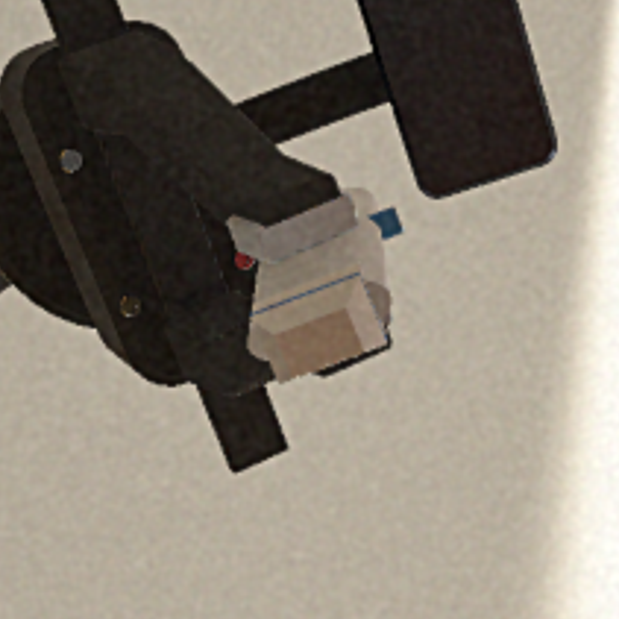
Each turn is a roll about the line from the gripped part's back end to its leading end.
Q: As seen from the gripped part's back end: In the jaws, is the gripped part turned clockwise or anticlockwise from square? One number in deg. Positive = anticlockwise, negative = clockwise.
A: -2.9
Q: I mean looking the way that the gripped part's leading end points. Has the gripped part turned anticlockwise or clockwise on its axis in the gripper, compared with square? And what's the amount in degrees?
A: 2.9° clockwise
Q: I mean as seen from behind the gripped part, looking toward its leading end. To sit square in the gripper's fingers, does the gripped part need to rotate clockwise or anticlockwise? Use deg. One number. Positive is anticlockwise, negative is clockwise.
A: 2.9
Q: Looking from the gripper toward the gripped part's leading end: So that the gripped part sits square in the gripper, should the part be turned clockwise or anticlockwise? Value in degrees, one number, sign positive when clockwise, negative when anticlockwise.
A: -2.9
